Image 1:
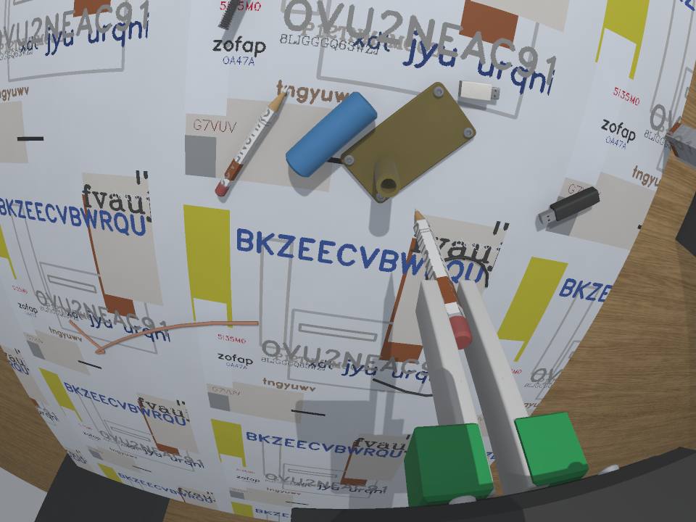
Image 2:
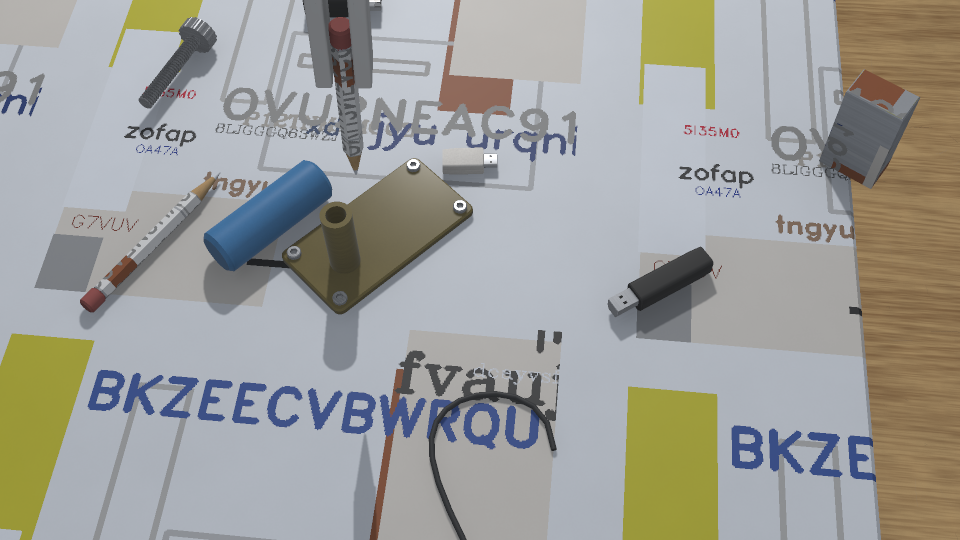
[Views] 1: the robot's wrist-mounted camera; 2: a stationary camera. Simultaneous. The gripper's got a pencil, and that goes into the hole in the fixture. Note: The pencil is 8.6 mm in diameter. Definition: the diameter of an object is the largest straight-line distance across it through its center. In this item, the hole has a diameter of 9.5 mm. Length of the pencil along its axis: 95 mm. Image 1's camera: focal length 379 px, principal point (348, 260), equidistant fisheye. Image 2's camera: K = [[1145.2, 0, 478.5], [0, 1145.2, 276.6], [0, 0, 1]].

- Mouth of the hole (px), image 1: (388, 186)
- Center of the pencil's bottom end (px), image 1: (415, 208)
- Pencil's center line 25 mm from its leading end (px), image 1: (424, 232)
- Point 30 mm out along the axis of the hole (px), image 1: (392, 205)
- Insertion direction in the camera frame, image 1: [0.03, -0.52, 0.86]
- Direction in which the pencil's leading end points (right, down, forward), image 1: [-0.01, -0.57, 0.82]
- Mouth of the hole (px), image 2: (335, 214)
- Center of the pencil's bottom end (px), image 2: (356, 173)
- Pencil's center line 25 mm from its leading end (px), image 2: (352, 139)
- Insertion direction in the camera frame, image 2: [0.01, 0.53, 0.85]
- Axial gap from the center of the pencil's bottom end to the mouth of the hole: 31 mm
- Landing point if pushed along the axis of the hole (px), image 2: (363, 215)
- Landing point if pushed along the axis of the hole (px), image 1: (408, 188)
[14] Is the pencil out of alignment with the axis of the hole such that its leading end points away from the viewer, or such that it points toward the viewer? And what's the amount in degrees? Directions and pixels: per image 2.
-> 4 degrees away
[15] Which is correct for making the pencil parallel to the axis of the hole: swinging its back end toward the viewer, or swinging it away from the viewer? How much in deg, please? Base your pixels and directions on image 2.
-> 4 degrees away
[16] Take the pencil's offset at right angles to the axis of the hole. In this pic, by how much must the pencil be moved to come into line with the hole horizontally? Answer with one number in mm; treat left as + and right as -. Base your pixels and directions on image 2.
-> +12 mm
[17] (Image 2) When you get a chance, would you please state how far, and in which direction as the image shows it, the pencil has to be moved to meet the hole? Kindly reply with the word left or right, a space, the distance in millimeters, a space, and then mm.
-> left 12 mm
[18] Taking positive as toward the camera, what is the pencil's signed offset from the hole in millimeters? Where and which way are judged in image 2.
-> +3 mm
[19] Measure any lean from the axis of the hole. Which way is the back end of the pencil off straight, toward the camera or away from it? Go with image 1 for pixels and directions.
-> Away from the camera, by 4°.
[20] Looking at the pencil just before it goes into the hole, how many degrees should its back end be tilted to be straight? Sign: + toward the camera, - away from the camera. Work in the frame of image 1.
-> +4°
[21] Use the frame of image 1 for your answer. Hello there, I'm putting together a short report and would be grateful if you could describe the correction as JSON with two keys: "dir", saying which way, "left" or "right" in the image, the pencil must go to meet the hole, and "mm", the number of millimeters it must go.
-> {"dir": "left", "mm": 12}
